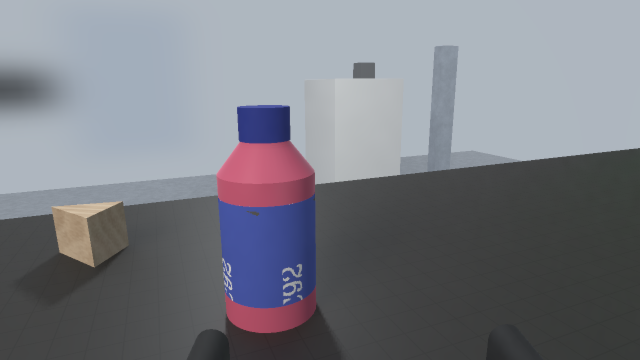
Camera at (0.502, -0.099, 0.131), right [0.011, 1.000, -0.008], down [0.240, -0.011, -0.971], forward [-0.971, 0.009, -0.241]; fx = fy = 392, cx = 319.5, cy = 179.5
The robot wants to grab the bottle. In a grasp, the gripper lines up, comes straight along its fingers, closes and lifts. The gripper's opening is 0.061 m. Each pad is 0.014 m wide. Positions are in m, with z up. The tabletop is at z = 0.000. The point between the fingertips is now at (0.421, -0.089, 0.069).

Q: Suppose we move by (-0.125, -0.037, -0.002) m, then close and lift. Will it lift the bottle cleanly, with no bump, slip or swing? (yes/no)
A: yes
